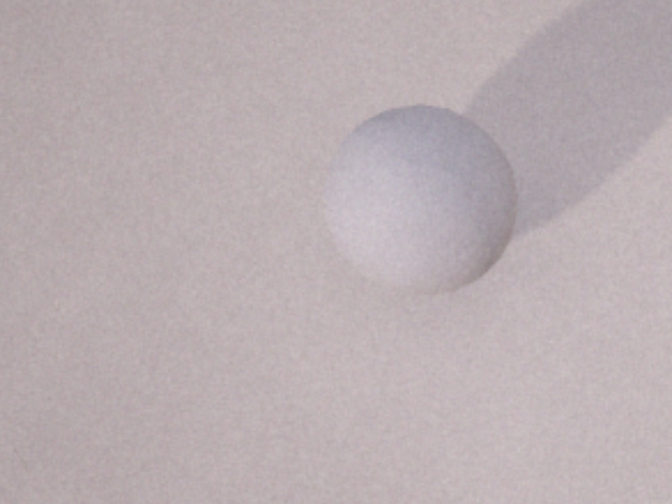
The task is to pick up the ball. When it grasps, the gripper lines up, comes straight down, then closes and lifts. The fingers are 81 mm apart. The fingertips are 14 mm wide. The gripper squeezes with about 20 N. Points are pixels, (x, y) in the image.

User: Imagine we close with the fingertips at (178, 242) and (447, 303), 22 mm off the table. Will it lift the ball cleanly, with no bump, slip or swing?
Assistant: No
